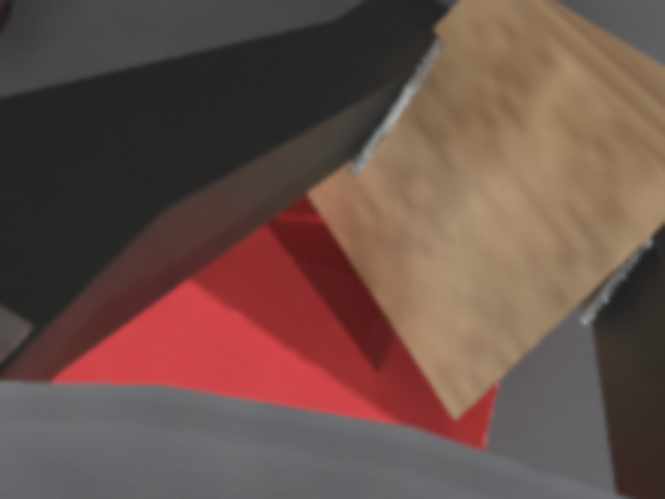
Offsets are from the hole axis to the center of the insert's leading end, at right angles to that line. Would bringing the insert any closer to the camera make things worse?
Yes

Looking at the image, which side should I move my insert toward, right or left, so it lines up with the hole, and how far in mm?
Left, 11.8 mm

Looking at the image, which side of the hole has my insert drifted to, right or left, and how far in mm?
Right, 11.8 mm

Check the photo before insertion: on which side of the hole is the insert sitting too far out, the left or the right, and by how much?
The right, 11.8 mm

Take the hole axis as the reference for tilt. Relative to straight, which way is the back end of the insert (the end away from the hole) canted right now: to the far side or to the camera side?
Camera side

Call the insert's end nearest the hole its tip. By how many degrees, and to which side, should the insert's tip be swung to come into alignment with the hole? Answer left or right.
5 degrees, right

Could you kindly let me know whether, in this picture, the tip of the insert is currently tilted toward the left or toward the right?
The tip is tilted toward the left.

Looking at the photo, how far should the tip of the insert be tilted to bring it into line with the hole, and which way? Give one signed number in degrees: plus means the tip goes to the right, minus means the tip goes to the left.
5°
